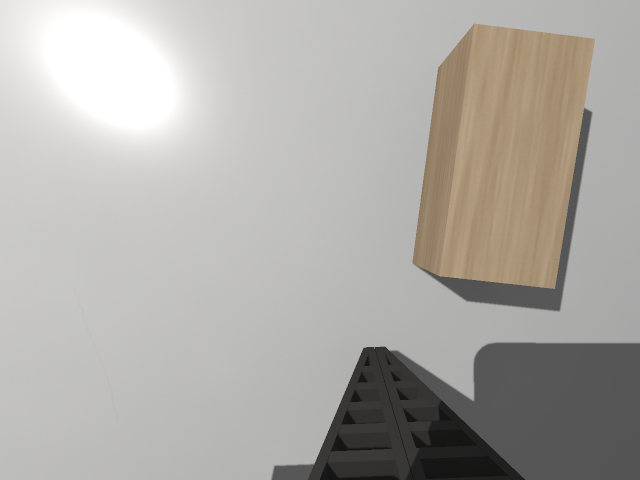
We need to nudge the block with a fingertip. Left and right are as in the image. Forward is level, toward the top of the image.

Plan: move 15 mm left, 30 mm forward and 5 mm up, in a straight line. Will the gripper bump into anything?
No.

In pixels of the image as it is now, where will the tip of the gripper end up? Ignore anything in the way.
[325, 269]
